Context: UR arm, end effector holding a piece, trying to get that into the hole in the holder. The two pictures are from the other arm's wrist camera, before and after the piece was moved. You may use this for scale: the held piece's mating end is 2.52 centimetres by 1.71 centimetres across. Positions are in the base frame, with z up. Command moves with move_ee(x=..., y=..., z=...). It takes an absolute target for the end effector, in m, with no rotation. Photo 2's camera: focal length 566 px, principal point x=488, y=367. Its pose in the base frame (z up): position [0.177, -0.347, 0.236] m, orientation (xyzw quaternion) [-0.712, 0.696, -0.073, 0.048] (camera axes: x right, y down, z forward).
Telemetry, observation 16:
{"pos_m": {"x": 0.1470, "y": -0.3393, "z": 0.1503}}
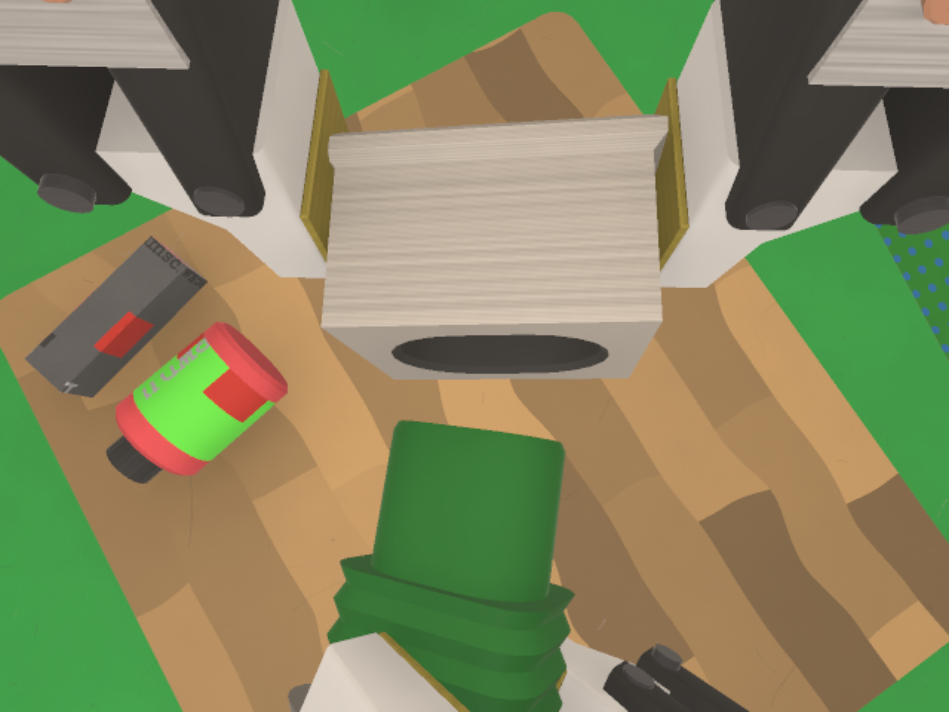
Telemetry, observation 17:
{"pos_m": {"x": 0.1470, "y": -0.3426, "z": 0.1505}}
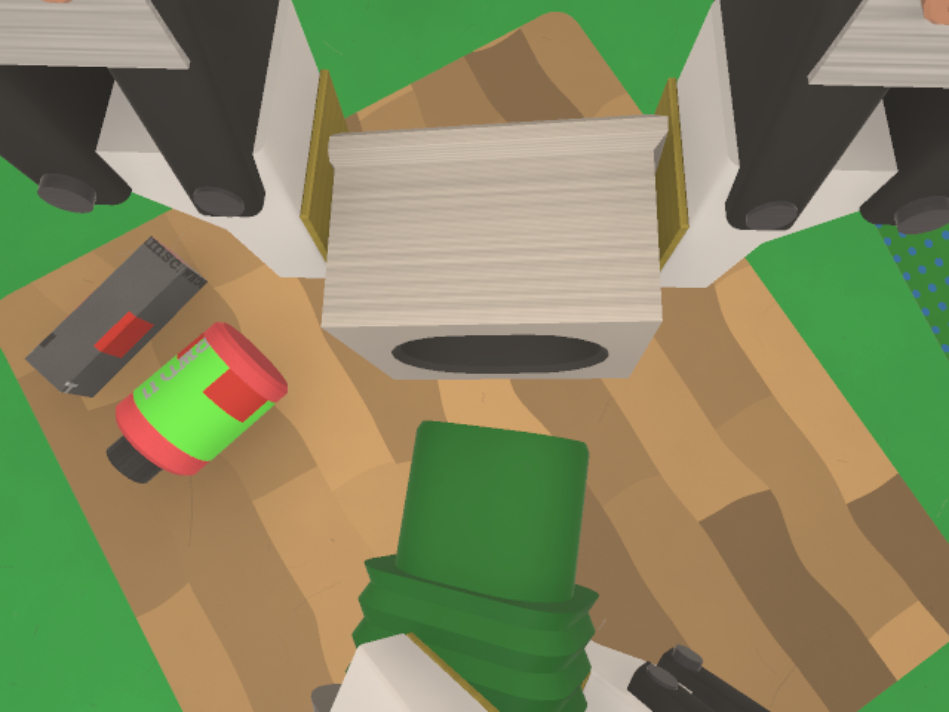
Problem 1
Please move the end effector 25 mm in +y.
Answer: move_ee(x=0.1470, y=-0.3176, z=0.1505)
